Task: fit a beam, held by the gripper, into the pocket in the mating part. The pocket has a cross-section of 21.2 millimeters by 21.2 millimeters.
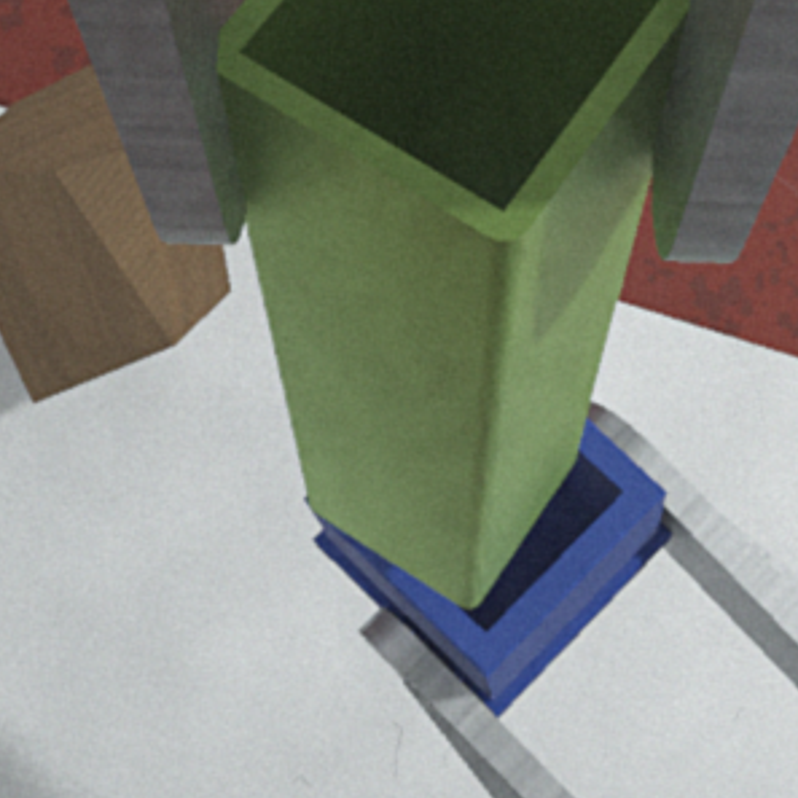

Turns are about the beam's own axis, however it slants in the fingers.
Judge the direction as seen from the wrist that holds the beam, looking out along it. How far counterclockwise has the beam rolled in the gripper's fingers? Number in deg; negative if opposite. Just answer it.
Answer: -32
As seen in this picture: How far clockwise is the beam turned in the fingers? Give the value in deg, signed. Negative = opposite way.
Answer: 32
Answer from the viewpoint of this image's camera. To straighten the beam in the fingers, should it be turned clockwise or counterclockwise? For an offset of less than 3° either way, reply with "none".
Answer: counterclockwise
